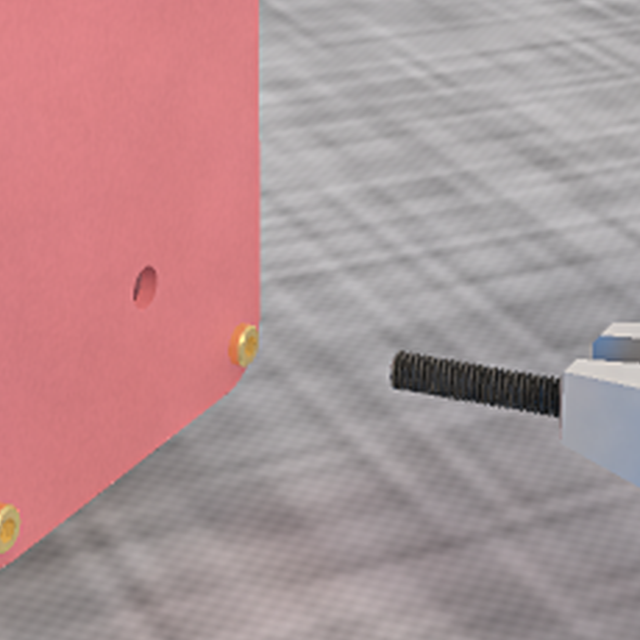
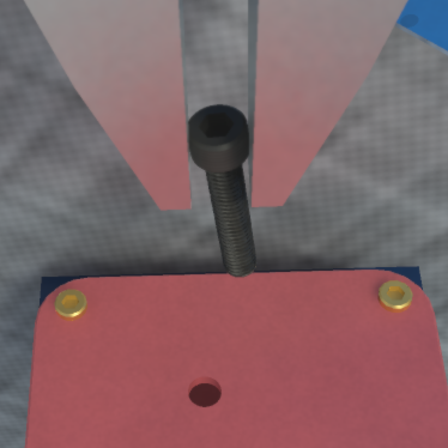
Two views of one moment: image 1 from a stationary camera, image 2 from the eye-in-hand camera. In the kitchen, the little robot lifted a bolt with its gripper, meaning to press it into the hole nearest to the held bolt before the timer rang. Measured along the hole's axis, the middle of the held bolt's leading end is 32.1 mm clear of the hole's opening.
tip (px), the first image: (396, 369)
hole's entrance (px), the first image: (145, 288)
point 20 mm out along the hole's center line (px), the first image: (311, 324)
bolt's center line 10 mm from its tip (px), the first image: (493, 386)
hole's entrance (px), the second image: (204, 391)
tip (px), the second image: (240, 264)
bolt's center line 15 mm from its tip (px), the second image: (227, 188)
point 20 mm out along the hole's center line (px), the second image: (201, 319)
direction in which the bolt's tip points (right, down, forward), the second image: [0.18, 0.60, 0.78]
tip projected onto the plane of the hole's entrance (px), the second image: (239, 389)
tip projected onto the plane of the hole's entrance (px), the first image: (120, 307)
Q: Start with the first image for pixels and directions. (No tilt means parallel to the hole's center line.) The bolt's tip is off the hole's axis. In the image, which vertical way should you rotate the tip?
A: Up
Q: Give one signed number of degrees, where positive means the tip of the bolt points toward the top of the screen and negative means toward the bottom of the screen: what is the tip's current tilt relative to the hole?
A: -3
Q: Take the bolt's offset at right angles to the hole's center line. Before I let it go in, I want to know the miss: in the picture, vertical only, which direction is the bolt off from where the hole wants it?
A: Down
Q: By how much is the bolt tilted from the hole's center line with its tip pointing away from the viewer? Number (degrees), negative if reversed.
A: -5
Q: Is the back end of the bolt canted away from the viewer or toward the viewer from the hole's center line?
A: away
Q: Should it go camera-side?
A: No.
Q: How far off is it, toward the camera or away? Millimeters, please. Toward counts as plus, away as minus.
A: +4.3 mm
